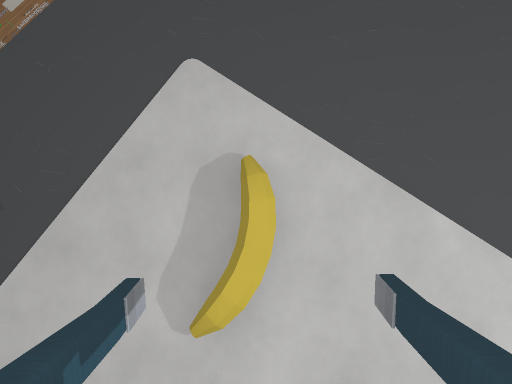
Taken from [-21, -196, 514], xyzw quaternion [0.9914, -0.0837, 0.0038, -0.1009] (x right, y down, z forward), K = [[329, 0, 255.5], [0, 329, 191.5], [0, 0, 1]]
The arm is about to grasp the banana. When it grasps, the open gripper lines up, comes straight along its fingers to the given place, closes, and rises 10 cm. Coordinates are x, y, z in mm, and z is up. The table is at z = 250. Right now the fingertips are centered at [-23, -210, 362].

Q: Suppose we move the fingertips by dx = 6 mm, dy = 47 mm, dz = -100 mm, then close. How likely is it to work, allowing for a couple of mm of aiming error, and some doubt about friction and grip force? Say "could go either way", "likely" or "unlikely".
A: could go either way

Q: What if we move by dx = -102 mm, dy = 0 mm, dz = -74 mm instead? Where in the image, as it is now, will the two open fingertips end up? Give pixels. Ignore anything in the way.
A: [29, 308] and [184, 305]

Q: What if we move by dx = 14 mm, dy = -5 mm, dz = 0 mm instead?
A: [177, 298] and [408, 294]

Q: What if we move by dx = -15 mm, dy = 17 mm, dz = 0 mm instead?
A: [108, 259] and [333, 255]

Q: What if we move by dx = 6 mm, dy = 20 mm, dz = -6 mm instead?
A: [157, 245] and [371, 242]
